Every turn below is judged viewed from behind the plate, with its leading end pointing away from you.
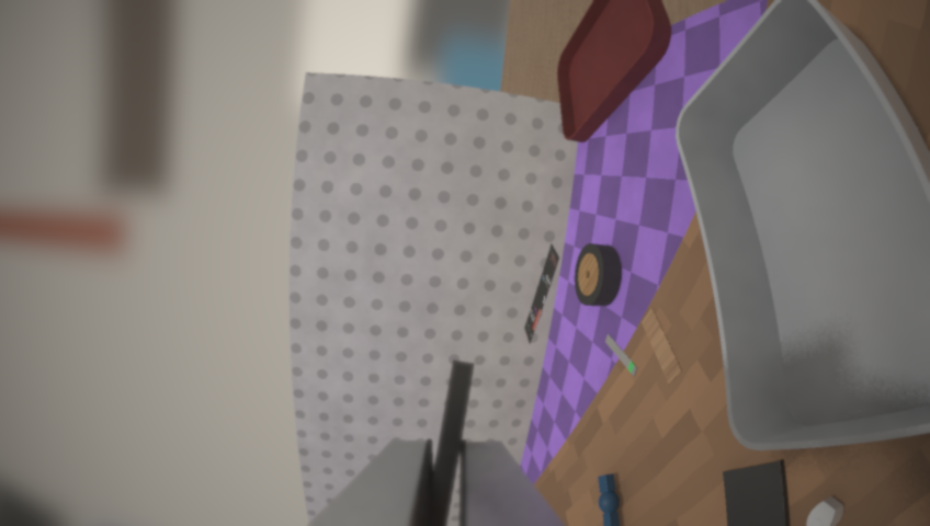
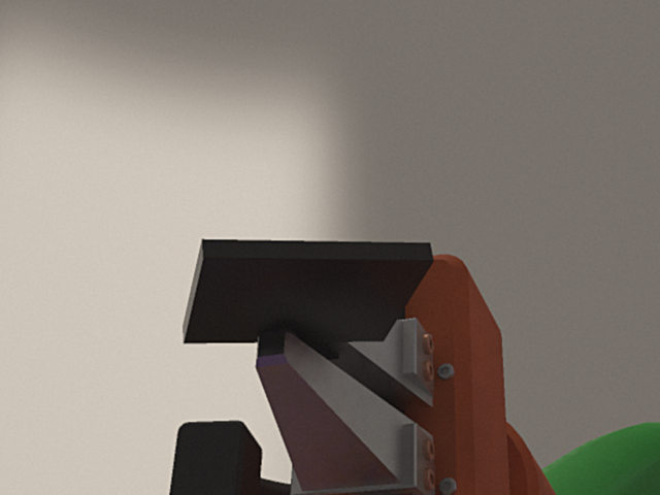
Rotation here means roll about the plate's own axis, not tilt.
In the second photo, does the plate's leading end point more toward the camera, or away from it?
Toward

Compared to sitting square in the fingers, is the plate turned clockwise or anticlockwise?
Clockwise
